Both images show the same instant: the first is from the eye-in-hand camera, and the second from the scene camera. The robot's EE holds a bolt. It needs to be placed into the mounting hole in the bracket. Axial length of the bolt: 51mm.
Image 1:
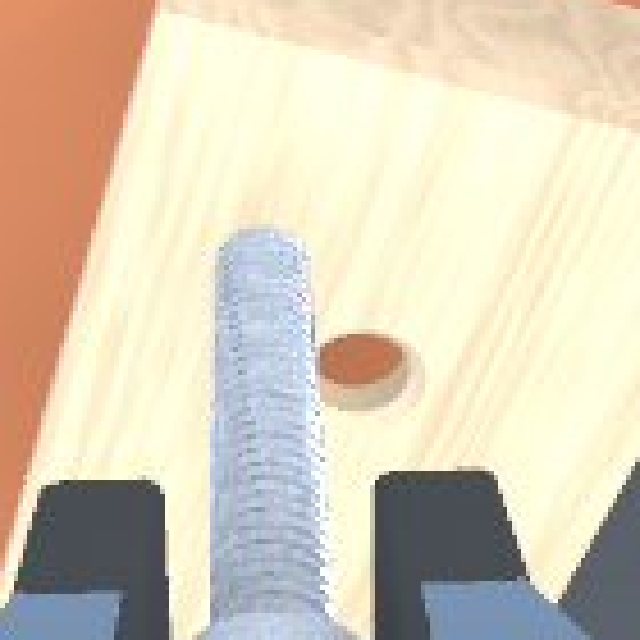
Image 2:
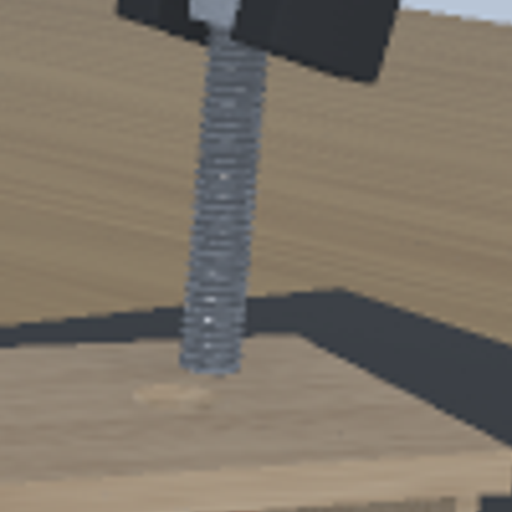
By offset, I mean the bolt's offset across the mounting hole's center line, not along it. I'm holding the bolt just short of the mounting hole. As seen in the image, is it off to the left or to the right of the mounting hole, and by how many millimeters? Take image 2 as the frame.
To the right, 3.2 mm

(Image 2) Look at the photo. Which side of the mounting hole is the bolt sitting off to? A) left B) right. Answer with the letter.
B

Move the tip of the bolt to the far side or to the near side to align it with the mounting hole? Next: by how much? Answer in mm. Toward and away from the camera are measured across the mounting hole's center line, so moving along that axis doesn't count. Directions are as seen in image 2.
Near side, 14.9 mm

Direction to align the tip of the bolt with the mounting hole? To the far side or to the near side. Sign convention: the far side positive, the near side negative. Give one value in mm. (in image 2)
-14.9

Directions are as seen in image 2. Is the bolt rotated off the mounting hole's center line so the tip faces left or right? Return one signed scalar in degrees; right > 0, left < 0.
0
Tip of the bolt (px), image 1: [261, 264]
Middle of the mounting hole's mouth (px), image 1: [359, 383]
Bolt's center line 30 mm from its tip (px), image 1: [269, 524]
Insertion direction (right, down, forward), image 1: [-0.02, -0.58, 0.82]
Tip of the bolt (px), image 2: [209, 367]
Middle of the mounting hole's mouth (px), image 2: [180, 398]
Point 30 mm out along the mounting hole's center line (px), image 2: [202, 149]
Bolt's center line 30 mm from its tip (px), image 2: [230, 128]
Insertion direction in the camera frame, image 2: [-0.07, 0.96, 0.26]
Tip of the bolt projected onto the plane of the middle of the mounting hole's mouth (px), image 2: [209, 368]
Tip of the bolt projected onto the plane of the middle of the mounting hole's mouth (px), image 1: [261, 263]
